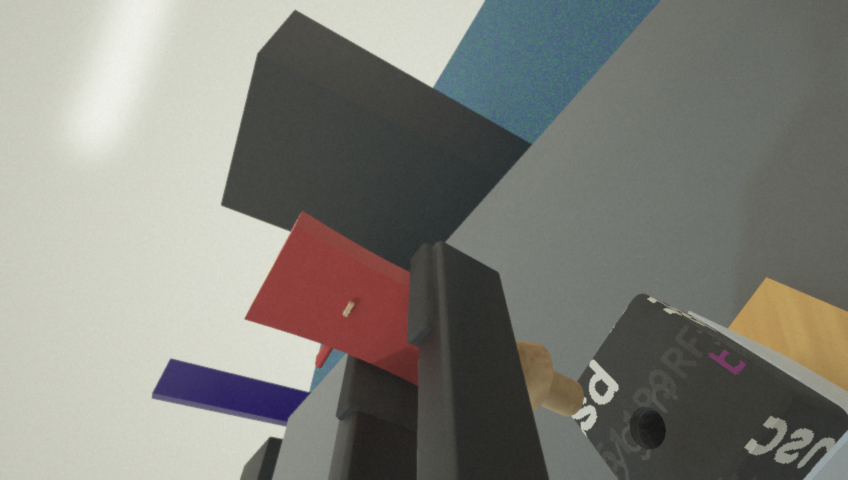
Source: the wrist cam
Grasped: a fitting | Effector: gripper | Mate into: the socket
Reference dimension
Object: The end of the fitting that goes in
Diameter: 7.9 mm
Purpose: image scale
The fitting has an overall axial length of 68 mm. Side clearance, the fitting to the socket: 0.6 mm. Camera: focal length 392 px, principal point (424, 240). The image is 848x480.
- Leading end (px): (570, 398)
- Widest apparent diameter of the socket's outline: 44 px
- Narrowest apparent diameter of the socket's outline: 35 px
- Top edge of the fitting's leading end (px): (574, 380)
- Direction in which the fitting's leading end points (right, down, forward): [0.83, 0.45, 0.31]
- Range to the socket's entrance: 11.1 cm
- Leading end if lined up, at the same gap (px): (581, 407)
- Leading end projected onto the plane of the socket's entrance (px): (634, 417)
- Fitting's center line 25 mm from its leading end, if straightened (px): (475, 369)
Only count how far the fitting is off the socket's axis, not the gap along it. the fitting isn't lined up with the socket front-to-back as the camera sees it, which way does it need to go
forward, toward the camera
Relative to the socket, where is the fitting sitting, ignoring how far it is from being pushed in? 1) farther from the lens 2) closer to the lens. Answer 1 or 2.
1
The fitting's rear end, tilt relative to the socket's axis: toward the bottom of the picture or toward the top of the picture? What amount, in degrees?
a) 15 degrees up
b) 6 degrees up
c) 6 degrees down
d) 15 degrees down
b
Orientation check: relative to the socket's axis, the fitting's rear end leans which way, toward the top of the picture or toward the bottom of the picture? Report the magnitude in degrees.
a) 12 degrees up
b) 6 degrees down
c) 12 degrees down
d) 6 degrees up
d
